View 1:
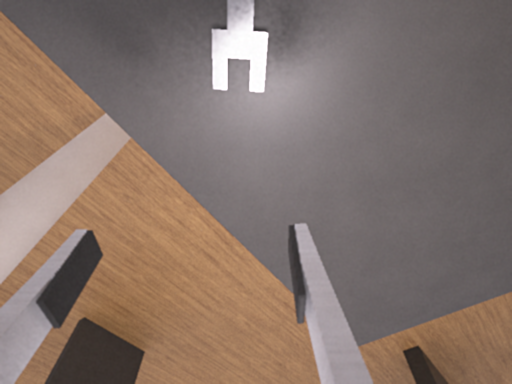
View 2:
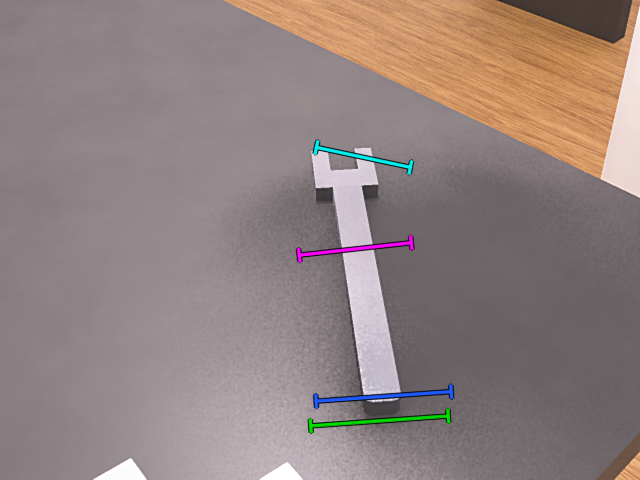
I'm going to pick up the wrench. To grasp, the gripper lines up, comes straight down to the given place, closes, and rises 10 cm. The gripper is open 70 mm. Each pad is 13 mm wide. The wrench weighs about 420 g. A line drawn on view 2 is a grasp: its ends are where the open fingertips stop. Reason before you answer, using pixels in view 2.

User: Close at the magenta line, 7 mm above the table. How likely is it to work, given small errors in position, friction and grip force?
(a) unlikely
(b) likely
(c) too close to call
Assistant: Open fingertips: [299, 255] and [411, 242]
Way in: clear.
The fingers overlap it by 4 mm from their tips.
Width at the pads: 19 mm
Once gripped, the pads press on it head-on.
Weight: about 420 g
Center of mass: [356, 250], 1 mm horizontally from the middle of where it's gripped
The pads can hold that.
Answer: b
